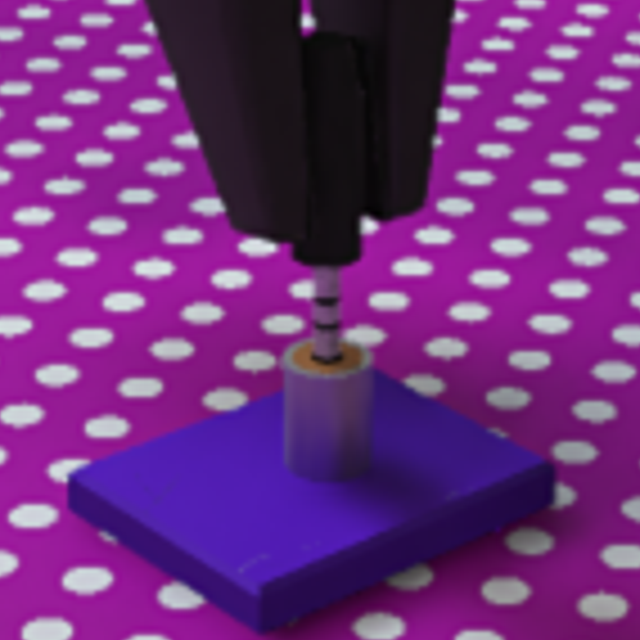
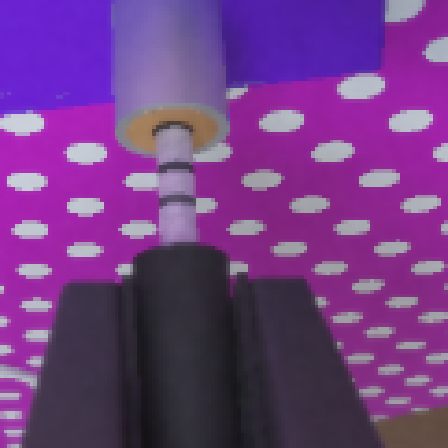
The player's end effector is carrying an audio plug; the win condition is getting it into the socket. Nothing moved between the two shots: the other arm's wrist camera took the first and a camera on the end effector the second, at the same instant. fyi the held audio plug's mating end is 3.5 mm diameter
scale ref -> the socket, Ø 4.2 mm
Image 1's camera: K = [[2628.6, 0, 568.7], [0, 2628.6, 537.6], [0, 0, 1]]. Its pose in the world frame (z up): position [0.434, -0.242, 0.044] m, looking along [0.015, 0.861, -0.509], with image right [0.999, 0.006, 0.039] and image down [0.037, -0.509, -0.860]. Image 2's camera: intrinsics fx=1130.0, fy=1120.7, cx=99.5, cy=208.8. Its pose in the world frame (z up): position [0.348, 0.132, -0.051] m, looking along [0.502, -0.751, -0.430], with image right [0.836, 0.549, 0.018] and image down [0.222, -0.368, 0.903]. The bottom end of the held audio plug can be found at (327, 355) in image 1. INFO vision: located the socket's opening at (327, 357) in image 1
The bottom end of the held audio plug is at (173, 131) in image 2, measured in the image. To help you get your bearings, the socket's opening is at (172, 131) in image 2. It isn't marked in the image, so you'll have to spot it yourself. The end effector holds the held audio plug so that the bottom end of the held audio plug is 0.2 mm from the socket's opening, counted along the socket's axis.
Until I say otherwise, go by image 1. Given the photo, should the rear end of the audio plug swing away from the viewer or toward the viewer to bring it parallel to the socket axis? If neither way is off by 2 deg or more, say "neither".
neither
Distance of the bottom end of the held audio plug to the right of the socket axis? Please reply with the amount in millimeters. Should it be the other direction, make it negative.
0.0
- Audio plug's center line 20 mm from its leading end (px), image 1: (326, 208)
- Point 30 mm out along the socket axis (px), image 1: (325, 133)
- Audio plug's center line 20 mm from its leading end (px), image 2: (183, 322)
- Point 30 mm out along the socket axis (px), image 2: (187, 429)
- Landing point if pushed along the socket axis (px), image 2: (173, 130)
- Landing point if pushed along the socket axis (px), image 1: (327, 356)
